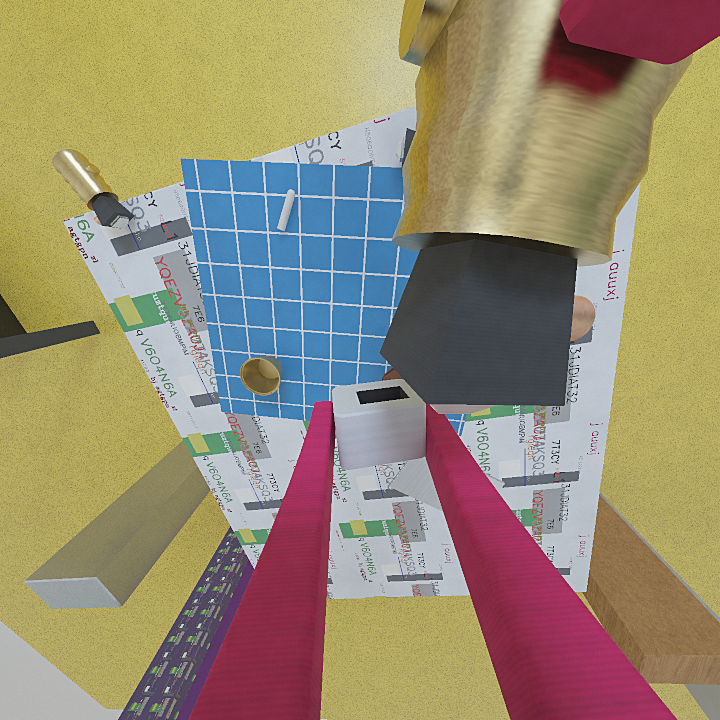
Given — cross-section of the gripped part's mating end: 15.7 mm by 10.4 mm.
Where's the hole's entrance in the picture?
(381, 394)

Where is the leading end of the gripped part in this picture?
(448, 408)

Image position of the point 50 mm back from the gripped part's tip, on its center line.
(532, 85)

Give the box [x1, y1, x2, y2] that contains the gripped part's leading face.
[427, 402, 469, 414]

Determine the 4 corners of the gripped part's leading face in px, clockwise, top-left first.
(427, 402), (456, 403), (469, 414), (438, 414)

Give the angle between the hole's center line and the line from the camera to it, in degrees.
66°

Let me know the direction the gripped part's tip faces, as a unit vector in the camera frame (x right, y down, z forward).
[-0.13, 0.94, 0.30]

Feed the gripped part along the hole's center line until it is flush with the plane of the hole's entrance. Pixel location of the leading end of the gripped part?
(447, 455)

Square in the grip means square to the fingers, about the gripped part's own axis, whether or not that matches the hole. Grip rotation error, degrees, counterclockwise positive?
+9°

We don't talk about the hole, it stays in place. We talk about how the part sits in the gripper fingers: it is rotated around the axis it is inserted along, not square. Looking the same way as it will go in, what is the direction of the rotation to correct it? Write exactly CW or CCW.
CW

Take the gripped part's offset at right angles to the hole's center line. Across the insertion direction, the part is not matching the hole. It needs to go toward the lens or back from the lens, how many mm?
Back from the lens, 31.8 mm.

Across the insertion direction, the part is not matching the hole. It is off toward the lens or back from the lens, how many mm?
Toward the lens, 31.8 mm.

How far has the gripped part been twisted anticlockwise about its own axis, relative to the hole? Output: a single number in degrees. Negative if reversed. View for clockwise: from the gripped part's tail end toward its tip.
4

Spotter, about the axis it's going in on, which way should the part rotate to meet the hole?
Clockwise

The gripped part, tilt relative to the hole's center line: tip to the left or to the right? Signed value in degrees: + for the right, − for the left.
-12

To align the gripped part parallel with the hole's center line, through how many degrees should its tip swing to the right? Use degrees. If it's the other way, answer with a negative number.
12
